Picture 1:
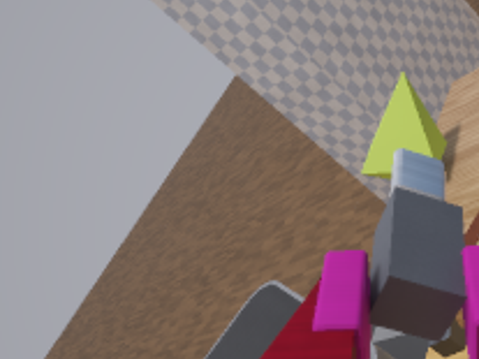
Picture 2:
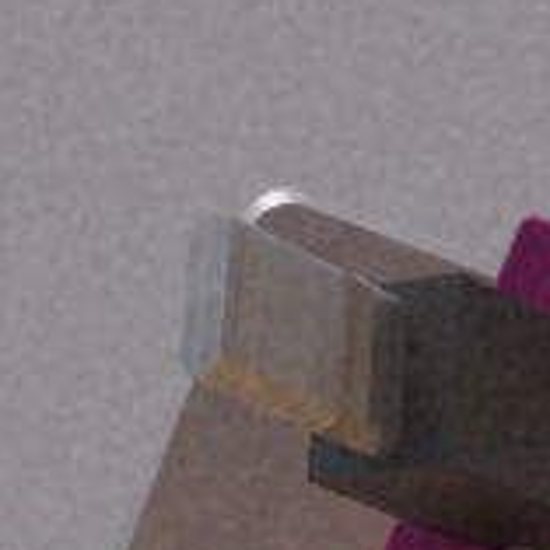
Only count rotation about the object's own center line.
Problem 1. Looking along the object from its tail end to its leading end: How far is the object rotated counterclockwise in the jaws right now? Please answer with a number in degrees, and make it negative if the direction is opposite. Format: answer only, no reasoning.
-22
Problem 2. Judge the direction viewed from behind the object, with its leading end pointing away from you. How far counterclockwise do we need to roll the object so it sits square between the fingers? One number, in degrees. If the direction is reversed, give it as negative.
22
